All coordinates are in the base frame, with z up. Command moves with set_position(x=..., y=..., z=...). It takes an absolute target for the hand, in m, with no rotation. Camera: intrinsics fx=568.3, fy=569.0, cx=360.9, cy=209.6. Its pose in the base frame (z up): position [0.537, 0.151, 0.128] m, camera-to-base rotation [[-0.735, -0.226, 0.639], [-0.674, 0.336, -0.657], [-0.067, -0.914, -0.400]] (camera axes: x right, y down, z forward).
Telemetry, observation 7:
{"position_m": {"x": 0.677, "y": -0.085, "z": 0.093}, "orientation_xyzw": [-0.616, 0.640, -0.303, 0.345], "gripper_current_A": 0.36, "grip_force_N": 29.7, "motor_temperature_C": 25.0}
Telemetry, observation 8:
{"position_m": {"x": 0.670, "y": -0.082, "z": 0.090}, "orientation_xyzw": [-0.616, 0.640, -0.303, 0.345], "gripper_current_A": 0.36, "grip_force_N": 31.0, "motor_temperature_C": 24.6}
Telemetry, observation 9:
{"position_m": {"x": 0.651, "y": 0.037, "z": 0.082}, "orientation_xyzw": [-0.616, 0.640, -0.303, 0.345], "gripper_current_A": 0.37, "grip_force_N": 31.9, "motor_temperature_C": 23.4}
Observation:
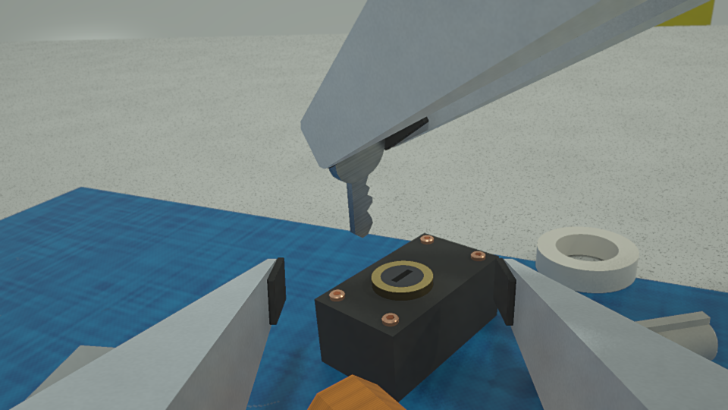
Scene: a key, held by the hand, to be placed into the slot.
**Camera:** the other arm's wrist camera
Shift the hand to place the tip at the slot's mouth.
set_position(x=0.647, y=0.024, z=0.062)
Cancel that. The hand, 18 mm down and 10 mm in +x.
set_position(x=0.661, y=0.037, z=0.064)
